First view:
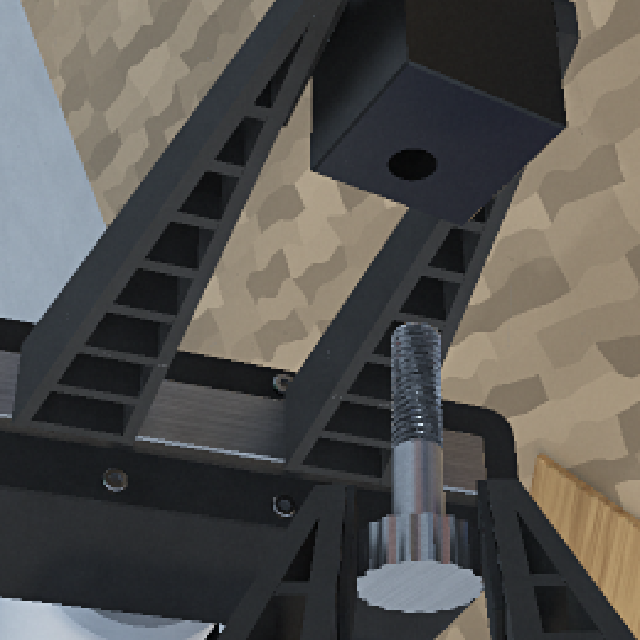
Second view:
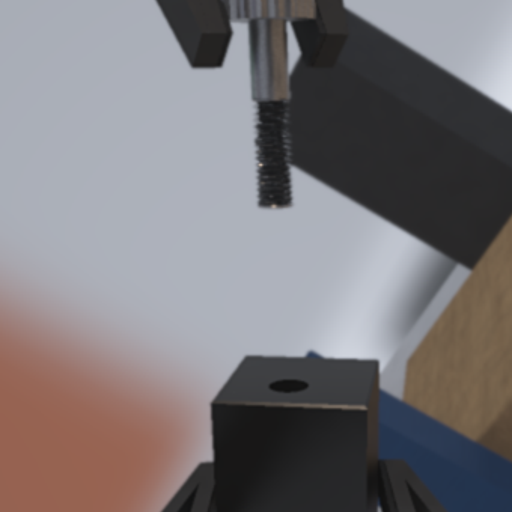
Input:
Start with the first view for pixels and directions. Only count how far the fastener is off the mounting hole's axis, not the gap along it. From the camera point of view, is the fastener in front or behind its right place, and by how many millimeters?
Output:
In front, 2.8 mm
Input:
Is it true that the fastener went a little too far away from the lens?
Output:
No
